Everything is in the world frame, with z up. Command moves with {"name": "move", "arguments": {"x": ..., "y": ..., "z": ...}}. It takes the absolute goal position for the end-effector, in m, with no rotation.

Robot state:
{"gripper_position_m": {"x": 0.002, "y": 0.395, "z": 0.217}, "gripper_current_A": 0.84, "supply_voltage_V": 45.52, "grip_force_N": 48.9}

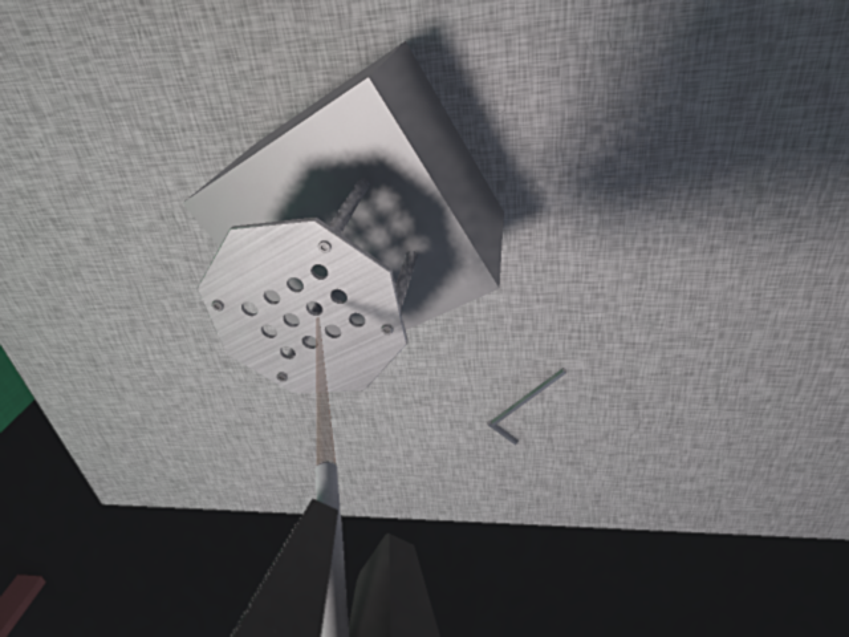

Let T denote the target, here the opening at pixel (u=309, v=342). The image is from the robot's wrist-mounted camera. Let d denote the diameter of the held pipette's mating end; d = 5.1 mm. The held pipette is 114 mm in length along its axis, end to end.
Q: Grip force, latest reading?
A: 48.9 N
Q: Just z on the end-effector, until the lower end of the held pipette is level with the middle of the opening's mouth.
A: {"name": "move", "arguments": {"x": 0.002, "y": 0.395, "z": 0.205}}
